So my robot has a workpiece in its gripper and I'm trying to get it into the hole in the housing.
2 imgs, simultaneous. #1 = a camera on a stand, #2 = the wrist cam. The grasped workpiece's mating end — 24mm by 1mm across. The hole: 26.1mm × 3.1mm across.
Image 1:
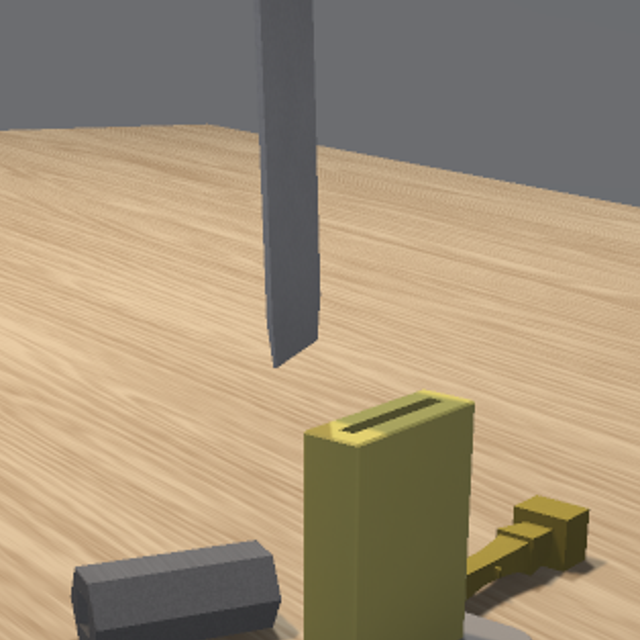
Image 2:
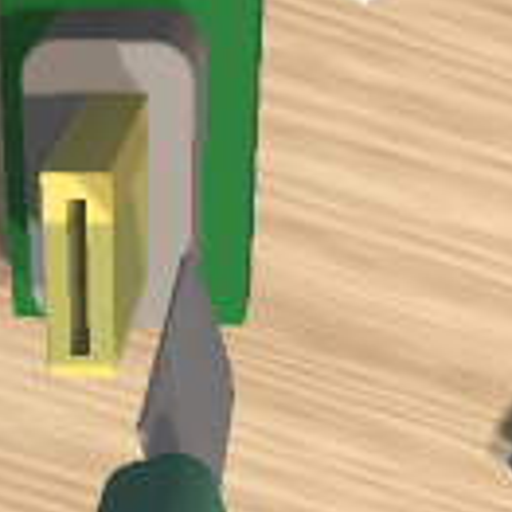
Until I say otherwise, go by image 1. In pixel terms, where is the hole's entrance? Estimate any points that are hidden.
(393, 414)
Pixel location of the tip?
(296, 353)
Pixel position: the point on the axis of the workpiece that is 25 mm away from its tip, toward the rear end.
(291, 209)
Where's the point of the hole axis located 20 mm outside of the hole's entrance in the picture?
(396, 297)
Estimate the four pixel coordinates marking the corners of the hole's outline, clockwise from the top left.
(338, 429), (429, 397), (443, 400), (353, 433)
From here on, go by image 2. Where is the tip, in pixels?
(211, 311)
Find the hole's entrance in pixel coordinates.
(78, 280)
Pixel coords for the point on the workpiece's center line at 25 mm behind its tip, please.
(199, 374)
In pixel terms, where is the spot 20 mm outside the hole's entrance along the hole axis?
(56, 329)
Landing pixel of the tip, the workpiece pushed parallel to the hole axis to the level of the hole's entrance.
(215, 296)
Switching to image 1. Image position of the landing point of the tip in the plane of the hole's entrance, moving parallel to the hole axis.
(296, 388)
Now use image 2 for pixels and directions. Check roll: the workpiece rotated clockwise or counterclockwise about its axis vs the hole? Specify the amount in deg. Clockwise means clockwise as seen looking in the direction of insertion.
Counterclockwise, 19°
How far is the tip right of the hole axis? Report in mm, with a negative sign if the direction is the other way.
+22
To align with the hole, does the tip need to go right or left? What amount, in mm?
Left, 22 mm
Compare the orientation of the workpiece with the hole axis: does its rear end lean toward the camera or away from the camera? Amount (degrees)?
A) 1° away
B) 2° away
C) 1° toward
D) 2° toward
D
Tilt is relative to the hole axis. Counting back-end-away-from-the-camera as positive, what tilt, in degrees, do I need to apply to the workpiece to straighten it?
2 degrees
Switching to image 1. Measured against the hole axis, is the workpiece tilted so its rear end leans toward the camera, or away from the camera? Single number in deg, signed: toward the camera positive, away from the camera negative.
0
